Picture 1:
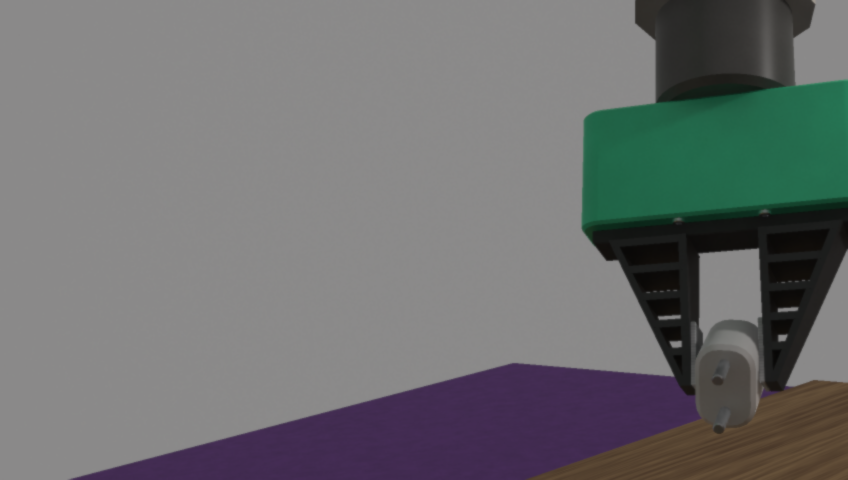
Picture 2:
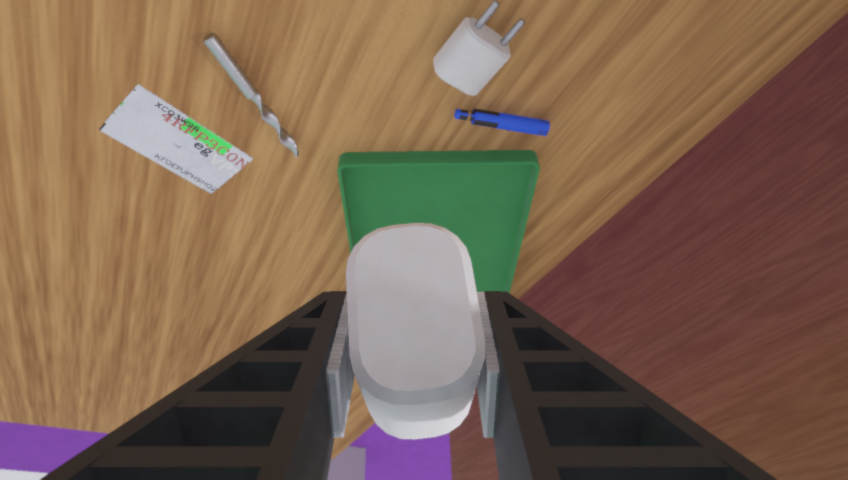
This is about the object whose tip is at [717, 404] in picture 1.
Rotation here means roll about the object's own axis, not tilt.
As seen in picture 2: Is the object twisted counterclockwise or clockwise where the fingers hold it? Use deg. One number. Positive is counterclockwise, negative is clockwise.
+6
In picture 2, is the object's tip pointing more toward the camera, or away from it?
away
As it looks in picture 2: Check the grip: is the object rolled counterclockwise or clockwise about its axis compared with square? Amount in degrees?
6° counterclockwise
